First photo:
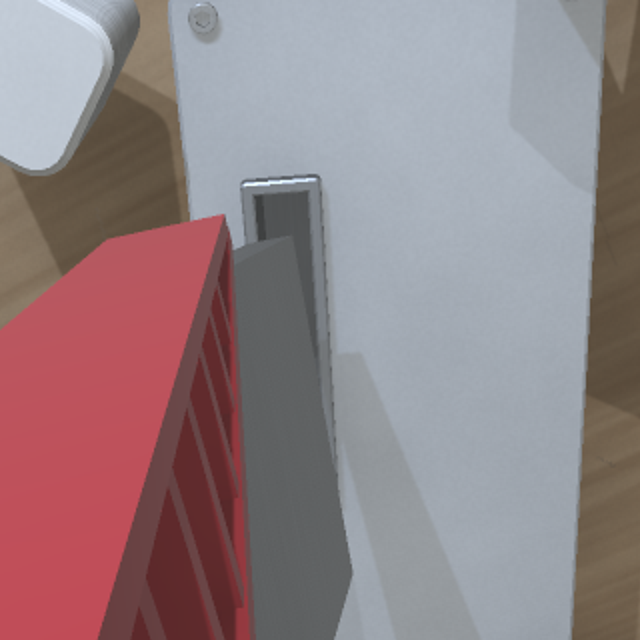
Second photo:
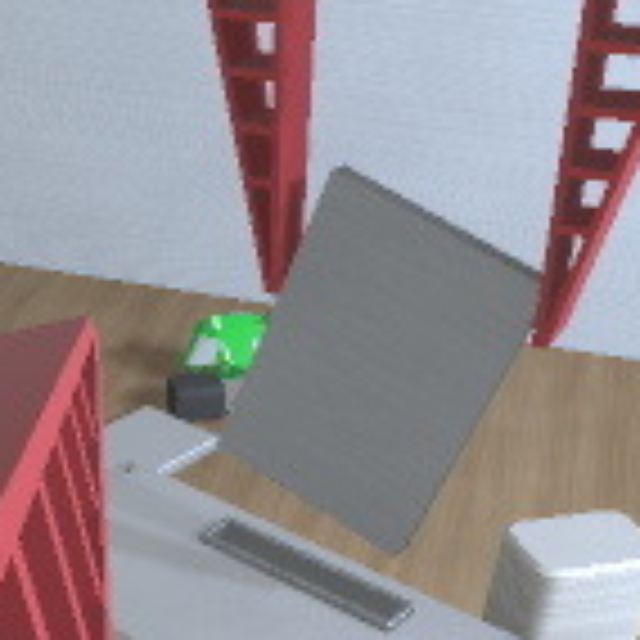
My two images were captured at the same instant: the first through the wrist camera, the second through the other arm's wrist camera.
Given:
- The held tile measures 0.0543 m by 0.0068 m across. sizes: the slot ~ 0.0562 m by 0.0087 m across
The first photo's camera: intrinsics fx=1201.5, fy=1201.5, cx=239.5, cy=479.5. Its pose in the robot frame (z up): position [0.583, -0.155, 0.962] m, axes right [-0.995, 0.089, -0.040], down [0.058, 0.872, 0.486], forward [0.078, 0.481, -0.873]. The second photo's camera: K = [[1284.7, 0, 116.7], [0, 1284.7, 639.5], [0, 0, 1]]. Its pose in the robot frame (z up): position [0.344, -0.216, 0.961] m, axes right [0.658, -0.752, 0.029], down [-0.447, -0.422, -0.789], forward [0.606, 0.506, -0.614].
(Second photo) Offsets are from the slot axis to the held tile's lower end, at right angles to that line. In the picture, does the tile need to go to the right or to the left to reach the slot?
It needs to go to the right.
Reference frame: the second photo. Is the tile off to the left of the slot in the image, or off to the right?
It's off to the left.
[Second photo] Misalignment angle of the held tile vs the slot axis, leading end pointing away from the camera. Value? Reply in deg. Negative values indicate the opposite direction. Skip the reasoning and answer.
0.7
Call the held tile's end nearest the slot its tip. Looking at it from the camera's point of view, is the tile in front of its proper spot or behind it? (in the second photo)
front
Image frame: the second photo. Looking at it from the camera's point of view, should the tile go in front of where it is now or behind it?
behind
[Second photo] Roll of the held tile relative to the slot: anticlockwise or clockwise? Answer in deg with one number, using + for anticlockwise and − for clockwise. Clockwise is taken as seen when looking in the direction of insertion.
7.6
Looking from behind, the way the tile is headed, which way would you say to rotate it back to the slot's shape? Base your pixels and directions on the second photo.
Clockwise.
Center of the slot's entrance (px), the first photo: [292, 355]
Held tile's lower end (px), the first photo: [302, 412]
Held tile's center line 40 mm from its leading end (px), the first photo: [259, 481]
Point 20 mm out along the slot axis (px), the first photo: [292, 405]
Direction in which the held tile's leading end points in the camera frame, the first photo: [0.19, -0.27, 0.95]
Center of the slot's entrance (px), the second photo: [304, 566]
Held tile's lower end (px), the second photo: [309, 496]
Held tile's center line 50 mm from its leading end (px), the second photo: [395, 322]
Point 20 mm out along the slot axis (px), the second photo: [313, 501]
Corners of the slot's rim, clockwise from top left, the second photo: [209, 532], [228, 520], [405, 603], [387, 618]
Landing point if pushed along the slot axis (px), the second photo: [299, 568]
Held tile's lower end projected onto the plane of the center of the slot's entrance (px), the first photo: [301, 356]
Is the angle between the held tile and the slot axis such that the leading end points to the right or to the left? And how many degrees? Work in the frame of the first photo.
Right, 8.1 degrees
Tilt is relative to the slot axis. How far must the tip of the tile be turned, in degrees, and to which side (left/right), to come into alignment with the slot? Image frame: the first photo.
8.1 degrees, left
